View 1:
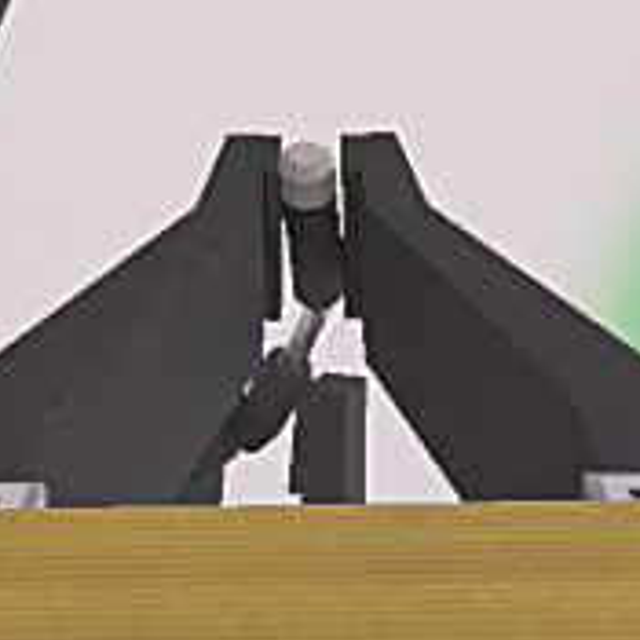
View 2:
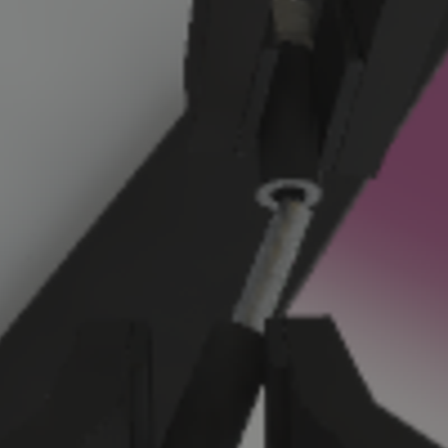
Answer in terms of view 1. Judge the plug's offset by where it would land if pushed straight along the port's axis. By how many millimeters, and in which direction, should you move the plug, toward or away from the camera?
1.3 mm away from the camera
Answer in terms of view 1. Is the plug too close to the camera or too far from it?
Too close
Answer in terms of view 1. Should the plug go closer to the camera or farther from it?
Farther
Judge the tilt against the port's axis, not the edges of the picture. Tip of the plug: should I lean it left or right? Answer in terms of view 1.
Left.
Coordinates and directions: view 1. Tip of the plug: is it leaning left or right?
Right.
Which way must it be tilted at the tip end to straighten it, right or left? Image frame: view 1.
left
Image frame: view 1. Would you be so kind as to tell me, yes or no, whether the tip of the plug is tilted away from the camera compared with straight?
No
